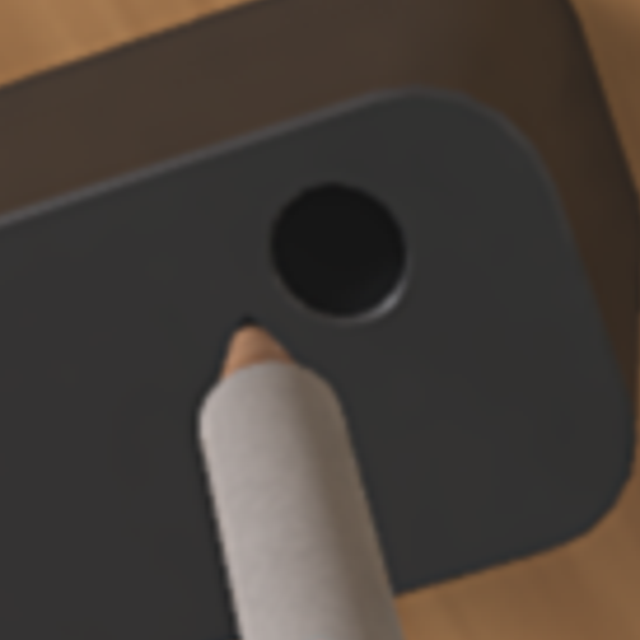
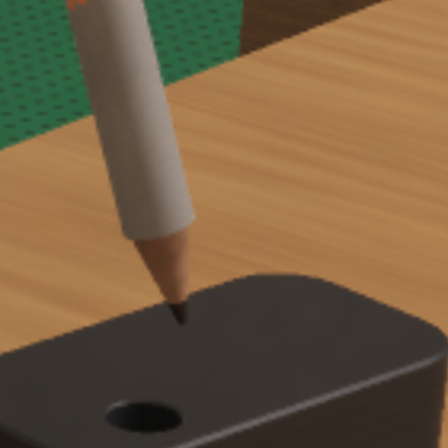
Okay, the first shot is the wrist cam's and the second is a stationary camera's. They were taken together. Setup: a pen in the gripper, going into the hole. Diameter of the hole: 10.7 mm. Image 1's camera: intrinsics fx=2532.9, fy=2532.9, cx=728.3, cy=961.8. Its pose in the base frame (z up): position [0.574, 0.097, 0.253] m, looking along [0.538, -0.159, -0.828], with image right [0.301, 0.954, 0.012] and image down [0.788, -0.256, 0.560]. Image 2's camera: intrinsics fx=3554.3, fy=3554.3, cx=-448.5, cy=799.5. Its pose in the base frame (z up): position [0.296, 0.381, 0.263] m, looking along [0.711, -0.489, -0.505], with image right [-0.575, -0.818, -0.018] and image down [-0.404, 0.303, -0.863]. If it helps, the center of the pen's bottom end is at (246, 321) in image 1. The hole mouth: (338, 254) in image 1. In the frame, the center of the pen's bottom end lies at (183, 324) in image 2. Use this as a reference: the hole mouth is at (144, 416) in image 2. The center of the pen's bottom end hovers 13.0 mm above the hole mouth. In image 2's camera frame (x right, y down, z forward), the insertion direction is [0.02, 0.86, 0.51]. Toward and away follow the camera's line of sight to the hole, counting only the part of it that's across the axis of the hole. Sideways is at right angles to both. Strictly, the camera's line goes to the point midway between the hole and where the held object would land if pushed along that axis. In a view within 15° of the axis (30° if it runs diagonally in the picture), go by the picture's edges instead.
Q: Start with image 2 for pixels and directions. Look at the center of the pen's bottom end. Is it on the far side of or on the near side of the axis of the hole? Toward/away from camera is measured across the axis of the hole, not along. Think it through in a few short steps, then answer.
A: Image 2: leading end at (183, 324), hole at (144, 416)
Image 1: leading end at (246, 321), hole at (338, 254)
Let g be the gap along the axis, d the offset away from image 2's camera, and s the offset to the right in image 2
s ≈ 4.5 mm
In image 2 it looks 13.2 mm out along the axis: 0.91 g + 0.41 d = 13.2
In image 1 it looks 7.2 mm out along the axis: 0.34 g + 0.94 d - 0.07 s = 7.2
Solving: g = 13.0 mm, d = 3.3 mm
=> far side
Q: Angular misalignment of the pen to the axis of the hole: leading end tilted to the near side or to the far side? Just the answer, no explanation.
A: near side
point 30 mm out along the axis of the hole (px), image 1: (289, 395)
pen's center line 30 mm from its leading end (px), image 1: (300, 543)
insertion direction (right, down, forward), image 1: [-0.01, -0.56, 0.83]
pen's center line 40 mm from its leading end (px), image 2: (116, 54)
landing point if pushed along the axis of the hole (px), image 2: (176, 408)
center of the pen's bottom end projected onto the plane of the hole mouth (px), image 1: (270, 264)
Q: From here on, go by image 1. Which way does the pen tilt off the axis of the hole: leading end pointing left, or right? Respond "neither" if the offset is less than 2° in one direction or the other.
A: left
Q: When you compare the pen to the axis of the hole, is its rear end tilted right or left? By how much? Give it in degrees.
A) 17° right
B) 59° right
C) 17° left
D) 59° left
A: A
